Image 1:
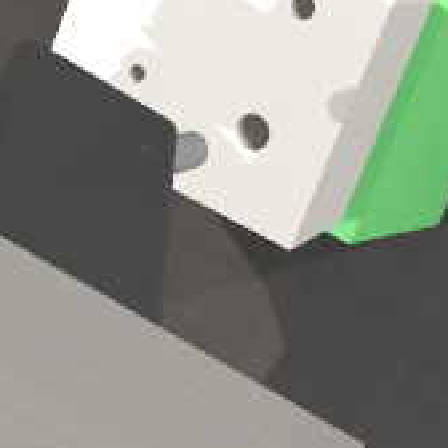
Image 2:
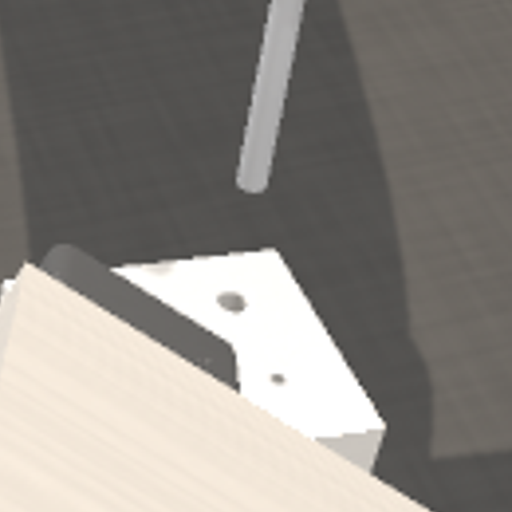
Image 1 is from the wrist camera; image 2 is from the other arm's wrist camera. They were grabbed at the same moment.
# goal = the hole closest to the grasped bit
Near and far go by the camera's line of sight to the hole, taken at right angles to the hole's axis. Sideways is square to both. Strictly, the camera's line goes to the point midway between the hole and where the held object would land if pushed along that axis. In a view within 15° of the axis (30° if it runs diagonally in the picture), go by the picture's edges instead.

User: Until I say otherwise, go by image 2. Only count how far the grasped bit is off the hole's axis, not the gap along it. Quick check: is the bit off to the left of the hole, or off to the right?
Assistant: It's off to the left.
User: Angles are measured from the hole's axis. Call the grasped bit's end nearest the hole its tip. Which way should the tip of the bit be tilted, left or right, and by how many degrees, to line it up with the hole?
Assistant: Left, 2 degrees
